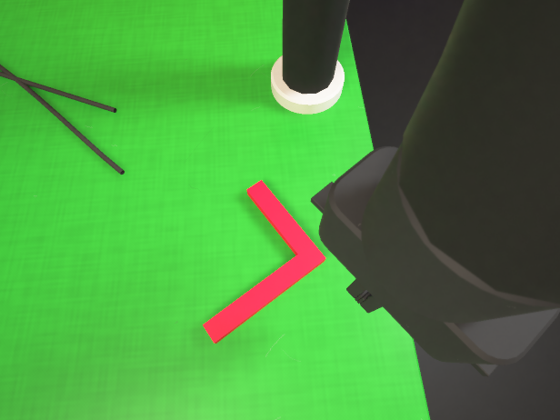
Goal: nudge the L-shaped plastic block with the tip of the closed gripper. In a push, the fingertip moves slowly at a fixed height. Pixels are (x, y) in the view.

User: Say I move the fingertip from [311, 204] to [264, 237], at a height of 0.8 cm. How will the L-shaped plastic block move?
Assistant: It slides, and turns counterclockwise by about 15° (seen from above).
